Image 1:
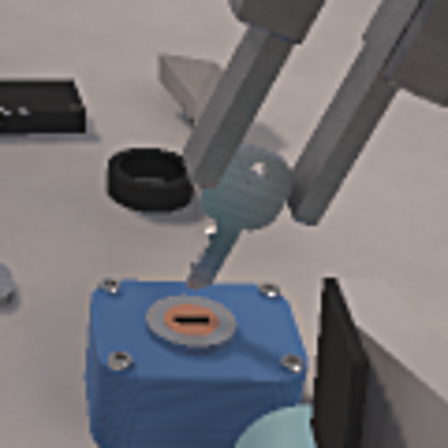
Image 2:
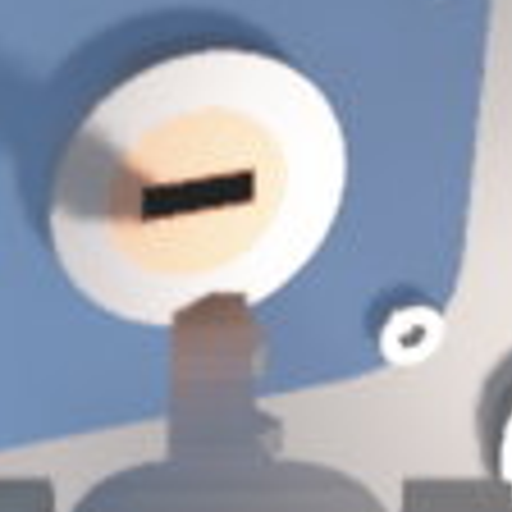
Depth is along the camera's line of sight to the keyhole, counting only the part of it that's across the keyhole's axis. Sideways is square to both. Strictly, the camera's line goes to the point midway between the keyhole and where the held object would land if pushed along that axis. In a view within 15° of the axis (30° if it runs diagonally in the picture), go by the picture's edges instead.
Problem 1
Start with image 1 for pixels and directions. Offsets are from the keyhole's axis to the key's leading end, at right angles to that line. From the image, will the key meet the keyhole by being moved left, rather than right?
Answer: No
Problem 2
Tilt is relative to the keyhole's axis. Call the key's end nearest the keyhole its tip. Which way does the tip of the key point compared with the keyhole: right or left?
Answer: Left
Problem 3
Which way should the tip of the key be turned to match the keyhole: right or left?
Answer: Right
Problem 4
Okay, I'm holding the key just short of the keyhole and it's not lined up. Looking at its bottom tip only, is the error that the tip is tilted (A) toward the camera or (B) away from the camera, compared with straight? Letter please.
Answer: A
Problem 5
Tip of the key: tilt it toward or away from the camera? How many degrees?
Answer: Away, 4°
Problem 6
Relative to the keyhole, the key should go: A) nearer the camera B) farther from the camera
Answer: A
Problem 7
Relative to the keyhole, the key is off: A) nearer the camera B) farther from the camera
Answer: B
